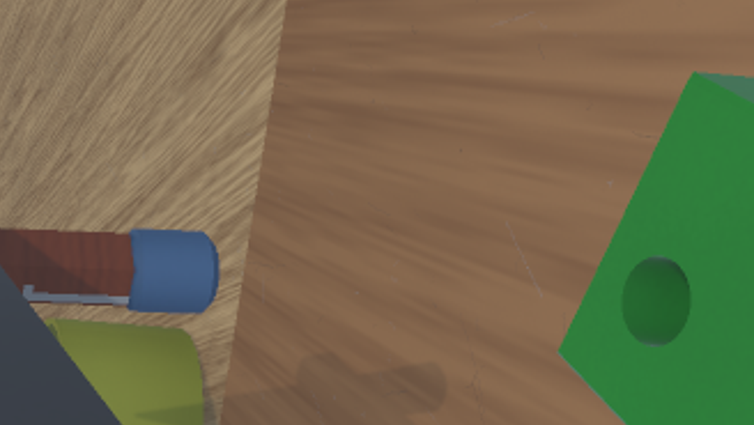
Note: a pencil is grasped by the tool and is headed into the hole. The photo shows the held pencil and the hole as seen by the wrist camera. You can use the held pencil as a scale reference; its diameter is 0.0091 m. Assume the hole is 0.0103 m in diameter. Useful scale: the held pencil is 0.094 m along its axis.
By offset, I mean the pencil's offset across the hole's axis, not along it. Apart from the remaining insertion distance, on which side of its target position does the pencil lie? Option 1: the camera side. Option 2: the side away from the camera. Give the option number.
1

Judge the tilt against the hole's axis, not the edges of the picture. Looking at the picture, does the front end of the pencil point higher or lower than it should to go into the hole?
higher

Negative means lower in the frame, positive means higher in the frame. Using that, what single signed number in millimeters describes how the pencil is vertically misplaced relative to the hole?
-1.1 mm

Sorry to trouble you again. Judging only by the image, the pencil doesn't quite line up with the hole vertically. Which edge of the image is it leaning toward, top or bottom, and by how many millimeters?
Bottom, 1.1 mm
